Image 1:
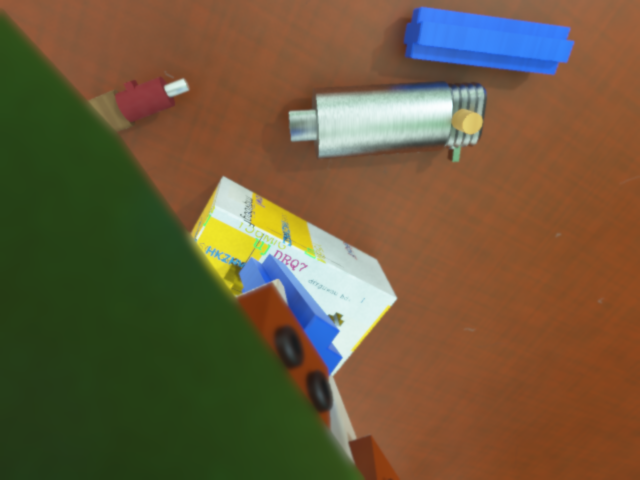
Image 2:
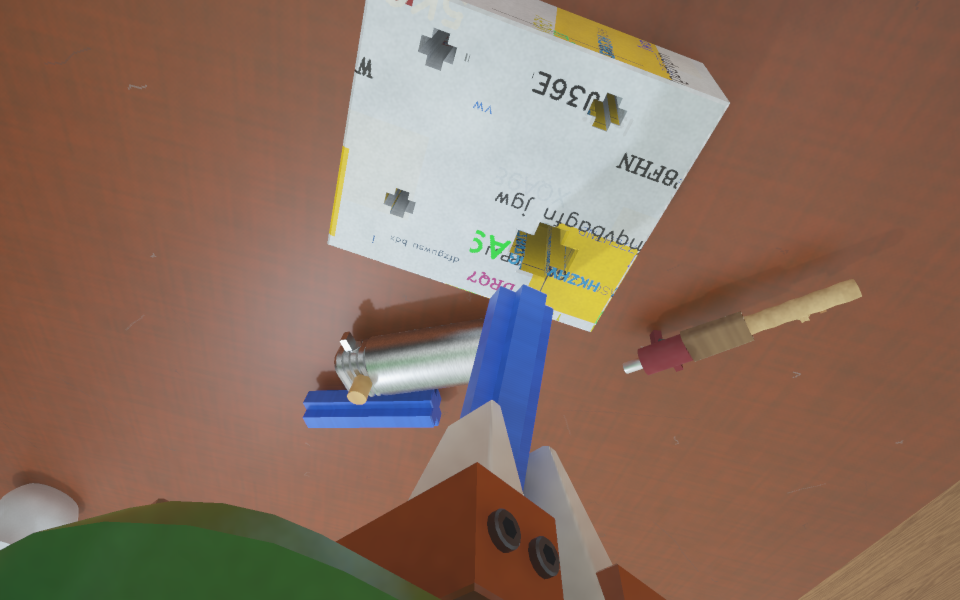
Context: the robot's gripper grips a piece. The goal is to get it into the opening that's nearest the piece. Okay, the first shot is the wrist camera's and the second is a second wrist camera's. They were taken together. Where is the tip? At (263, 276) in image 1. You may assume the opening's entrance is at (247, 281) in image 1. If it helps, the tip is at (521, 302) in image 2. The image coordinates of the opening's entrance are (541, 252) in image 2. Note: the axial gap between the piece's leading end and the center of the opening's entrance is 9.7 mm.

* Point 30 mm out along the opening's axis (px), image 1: (243, 339)
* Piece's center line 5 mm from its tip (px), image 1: (266, 281)
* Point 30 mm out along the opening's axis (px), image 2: (535, 330)
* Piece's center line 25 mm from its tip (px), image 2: (502, 393)
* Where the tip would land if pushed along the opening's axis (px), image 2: (524, 279)
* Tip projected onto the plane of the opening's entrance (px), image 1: (263, 261)
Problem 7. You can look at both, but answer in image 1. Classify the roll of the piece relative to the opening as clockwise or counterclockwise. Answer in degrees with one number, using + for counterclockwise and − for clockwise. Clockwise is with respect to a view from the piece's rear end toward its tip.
-8.3
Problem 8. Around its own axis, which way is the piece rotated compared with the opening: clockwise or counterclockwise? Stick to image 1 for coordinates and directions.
Clockwise
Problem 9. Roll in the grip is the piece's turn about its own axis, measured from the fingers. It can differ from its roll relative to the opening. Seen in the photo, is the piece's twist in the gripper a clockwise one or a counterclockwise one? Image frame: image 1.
It's a counterclockwise twist.
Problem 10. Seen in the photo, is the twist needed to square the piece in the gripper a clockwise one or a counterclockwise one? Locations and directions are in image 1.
It's a clockwise twist.
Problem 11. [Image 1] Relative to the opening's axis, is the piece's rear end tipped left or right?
Right
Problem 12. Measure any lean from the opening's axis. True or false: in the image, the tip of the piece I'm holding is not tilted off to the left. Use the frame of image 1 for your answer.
False
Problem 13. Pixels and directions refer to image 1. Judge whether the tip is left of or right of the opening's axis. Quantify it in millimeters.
Right, 5 mm
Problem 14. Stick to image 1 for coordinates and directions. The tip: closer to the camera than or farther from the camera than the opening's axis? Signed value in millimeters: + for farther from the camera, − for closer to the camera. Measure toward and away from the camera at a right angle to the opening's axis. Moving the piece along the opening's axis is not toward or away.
-8
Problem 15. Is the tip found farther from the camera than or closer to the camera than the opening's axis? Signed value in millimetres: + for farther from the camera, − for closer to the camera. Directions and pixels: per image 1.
-8
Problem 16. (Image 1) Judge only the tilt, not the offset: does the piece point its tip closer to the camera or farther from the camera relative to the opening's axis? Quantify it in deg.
Farther, 15.8 degrees
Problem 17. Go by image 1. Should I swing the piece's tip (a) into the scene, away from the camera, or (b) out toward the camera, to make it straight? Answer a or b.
b
